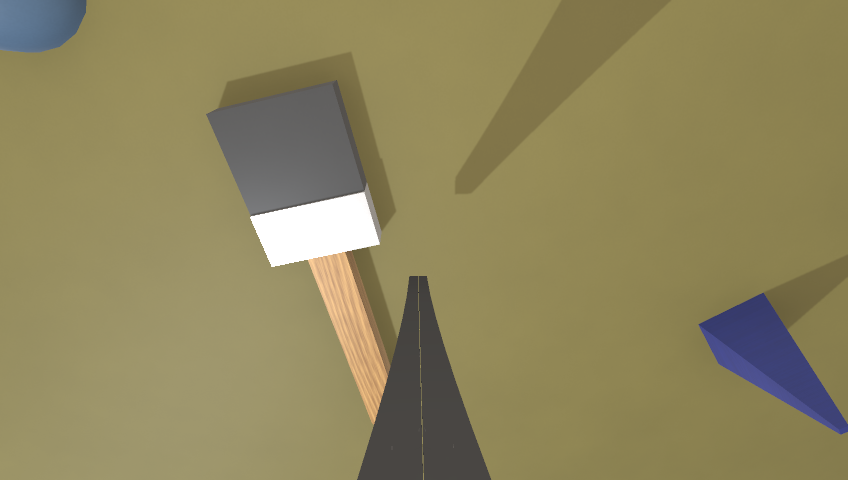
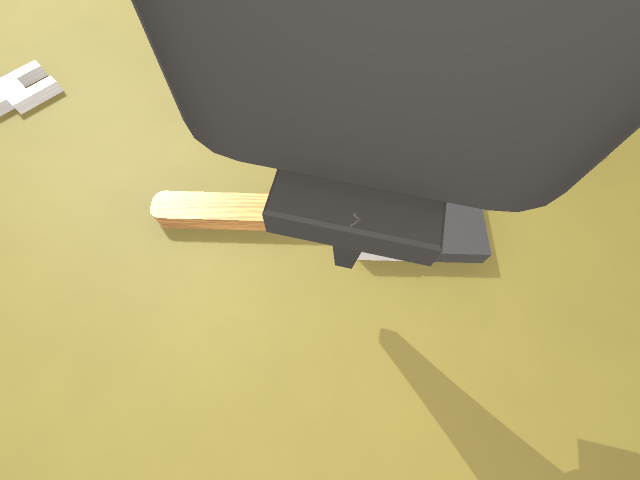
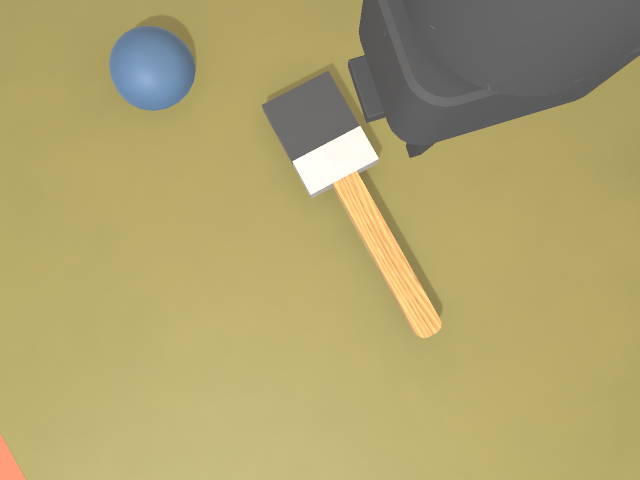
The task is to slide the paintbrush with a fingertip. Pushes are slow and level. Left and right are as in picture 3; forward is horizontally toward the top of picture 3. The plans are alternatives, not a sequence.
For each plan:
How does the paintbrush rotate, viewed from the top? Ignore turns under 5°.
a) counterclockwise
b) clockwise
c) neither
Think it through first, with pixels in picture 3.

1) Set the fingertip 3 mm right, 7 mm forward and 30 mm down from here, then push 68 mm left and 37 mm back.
Center of mass: (345, 180)
Path: (409, 155) to (309, 208)
Looking along the push, its line passes 5 mm left of the center of mass.
Pushing on the left turns it clockwise.
Answer: b

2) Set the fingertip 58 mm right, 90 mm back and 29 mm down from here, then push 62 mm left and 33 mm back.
Center of mass: (345, 180)
Path: (494, 297) to (401, 348)
Looking along the push, its line passes 116 mm left of the center of mass.
Pushing on the left turns it clockwise.
Answer: b

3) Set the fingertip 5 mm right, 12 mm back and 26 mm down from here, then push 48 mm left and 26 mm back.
Center of mass: (345, 180)
Path: (412, 180) to (341, 218)
Looking along the push, its line passes 22 mm left of the center of mass.
Pushing on the left turns it clockwise.
Answer: b

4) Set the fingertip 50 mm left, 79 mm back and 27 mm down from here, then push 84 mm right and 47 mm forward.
Center of mass: (345, 180)
Path: (332, 280) to (457, 210)
Looking along the push, its line passes 55 mm right of the center of mass.
Pushing on the right turns it counterclockwise.
Answer: a

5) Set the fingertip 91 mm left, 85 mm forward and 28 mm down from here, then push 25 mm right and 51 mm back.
Center of mass: (345, 180)
Path: (272, 47) to (308, 117)
Looking along the push, its line passes 3 mm right of the center of mass.
That leaves almost no lever to turn it.
Answer: c
